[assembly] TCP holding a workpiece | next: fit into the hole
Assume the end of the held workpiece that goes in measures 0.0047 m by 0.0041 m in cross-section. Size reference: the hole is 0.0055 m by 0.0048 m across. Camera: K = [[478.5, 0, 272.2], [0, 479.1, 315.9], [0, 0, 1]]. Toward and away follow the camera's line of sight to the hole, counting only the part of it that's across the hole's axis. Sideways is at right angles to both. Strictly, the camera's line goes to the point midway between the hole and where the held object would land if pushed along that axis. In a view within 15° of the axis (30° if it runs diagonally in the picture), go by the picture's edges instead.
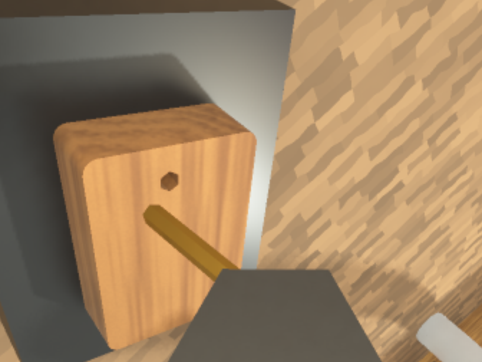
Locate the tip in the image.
[151, 213]
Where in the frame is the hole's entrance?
[169, 181]
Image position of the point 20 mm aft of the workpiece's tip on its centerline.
[212, 263]
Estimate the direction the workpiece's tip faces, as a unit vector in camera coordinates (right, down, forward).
[-0.67, -0.56, 0.48]
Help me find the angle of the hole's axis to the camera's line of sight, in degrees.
40 deg
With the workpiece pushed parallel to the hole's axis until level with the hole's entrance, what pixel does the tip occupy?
[112, 167]
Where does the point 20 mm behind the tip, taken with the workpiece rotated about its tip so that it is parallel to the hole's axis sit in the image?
[202, 271]
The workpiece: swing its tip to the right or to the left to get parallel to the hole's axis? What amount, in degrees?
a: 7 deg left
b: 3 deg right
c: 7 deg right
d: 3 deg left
c
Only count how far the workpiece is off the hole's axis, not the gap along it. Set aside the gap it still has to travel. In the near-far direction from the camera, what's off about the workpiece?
It's too near the camera.
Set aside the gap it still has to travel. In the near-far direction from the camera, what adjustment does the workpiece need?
Move it farther from the camera.
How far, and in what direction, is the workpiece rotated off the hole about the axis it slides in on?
14 degrees counterclockwise
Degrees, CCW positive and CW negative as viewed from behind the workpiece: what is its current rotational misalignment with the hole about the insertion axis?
14°
